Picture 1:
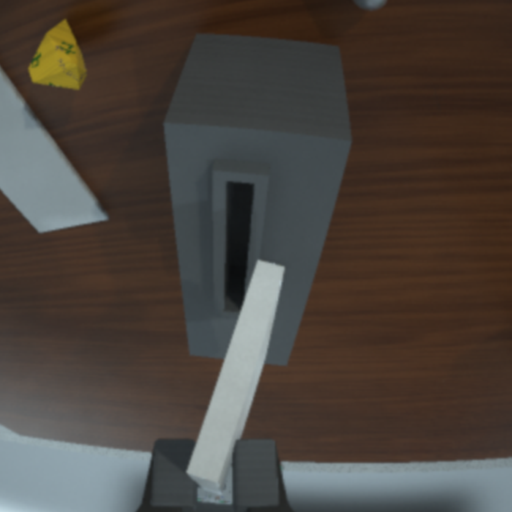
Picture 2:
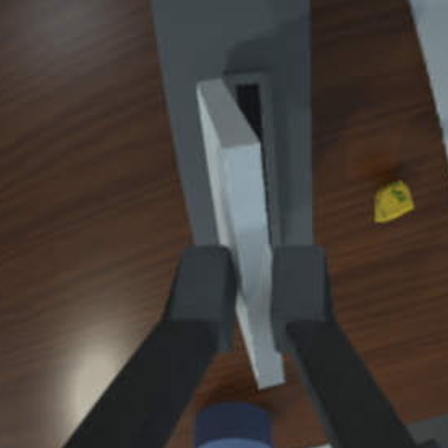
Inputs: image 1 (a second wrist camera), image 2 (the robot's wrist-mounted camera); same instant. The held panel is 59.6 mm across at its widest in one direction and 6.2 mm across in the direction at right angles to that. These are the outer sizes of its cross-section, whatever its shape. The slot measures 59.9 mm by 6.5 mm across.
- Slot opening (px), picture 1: (236, 259)
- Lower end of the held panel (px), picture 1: (262, 317)
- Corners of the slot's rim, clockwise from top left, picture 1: (226, 181), (254, 184), (242, 313), (223, 311)
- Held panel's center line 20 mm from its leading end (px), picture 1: (242, 383)
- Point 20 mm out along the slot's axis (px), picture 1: (227, 320)
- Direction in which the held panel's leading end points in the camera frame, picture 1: [0.31, -0.86, 0.41]
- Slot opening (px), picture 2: (255, 175)
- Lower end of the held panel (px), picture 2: (221, 184)
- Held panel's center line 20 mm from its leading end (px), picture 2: (233, 218)
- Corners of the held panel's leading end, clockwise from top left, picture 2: (196, 82), (220, 78), (244, 267), (225, 272)
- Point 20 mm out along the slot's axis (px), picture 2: (257, 212)
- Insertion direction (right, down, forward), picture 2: [-0.12, -0.70, 0.70]
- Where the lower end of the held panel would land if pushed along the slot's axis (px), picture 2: (223, 159)
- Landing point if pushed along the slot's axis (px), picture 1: (266, 276)

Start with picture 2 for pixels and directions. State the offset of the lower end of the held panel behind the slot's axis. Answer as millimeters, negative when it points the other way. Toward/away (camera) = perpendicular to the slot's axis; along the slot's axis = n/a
-5.7

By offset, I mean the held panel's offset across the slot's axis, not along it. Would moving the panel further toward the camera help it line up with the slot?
No

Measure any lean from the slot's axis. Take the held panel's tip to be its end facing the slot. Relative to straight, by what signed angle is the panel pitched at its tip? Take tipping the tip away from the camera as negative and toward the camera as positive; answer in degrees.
-7°

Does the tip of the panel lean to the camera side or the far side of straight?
It leans to the far side, by 7°.

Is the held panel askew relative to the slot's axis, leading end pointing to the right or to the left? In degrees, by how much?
10 degrees left

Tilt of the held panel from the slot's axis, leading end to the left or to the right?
Left
